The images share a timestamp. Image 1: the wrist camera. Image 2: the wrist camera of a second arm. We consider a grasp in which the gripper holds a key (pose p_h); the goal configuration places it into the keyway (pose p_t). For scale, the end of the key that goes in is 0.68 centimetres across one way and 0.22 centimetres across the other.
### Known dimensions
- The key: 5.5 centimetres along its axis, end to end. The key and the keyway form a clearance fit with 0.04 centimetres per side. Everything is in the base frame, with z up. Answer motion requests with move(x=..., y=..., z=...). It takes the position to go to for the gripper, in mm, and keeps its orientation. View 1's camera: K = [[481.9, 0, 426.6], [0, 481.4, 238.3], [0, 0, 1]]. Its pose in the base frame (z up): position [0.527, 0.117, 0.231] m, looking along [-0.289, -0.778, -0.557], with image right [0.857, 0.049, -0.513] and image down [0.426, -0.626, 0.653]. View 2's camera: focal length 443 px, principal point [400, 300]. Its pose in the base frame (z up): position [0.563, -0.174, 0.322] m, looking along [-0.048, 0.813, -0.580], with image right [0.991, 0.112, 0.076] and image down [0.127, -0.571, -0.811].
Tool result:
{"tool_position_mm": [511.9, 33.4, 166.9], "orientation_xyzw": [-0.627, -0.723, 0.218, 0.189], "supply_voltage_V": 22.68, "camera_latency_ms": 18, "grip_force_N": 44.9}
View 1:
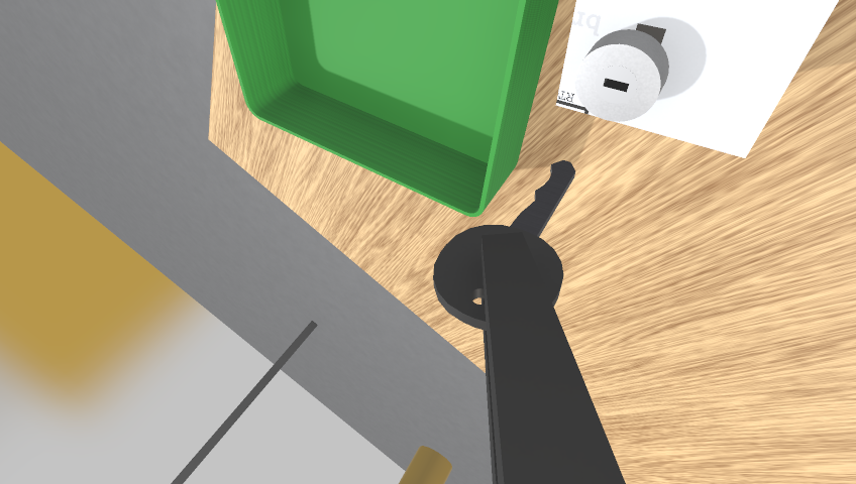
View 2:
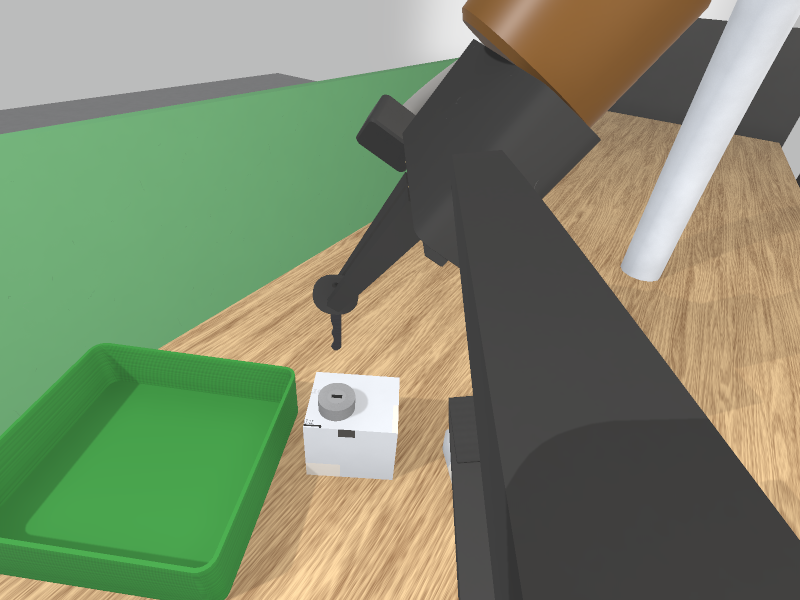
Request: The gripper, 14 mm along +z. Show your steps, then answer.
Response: Now at [511.9, 33.4, 166.9]
Move by [0.0, 0.0, 14.0]
x: 511.9 + 0.0 = 511.9
y: 33.4 + 0.0 = 33.4
z: 166.9 + 14.0 = 180.9
Answer: move(x=511.9, y=33.4, z=180.9)
